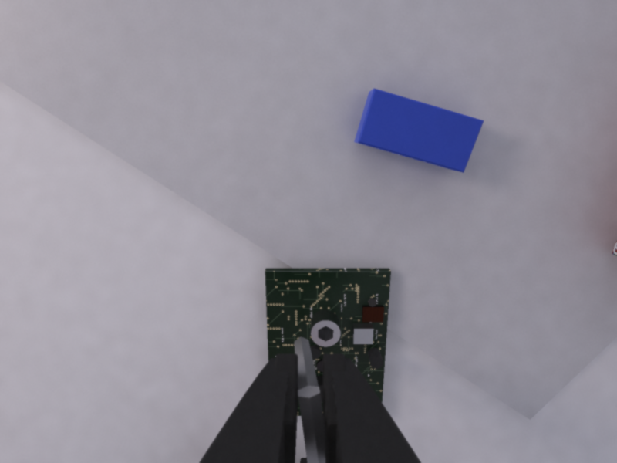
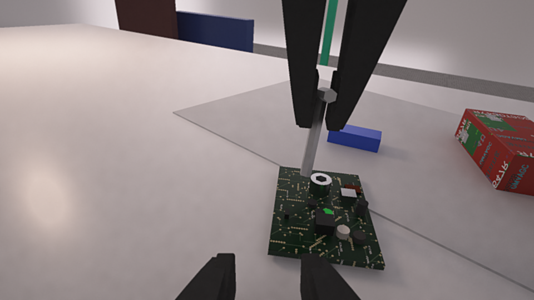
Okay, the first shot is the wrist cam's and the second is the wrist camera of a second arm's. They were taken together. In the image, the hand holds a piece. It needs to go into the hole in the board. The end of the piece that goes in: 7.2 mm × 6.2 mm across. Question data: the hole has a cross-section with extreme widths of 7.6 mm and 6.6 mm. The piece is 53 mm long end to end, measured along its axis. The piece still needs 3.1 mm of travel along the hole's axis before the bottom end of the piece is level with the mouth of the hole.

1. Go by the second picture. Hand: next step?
Tilt the piece's back end 2.6 degrees left and 14.8 degrees to the near side, pivoting on its tip. Roll it 7.2 degrees clockwise, as seen from its back end. Move the piece 9.9 mm right and 4.5 mm to the far side. Then slide it straight in.
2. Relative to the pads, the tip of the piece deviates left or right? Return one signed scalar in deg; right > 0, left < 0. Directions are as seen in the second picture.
-4.3
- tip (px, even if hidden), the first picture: [301, 344]
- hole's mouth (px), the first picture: [325, 333]
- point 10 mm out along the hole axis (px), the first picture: [326, 347]
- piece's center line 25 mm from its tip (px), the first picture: [305, 368]
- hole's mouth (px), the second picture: [321, 178]
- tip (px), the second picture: [305, 175]
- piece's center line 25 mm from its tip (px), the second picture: [313, 135]
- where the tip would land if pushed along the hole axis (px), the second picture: [304, 179]
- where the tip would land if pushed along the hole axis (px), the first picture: [301, 340]
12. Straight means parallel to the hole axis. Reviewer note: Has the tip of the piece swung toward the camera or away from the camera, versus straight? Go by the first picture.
The tip has swung 14.4° away from the camera.
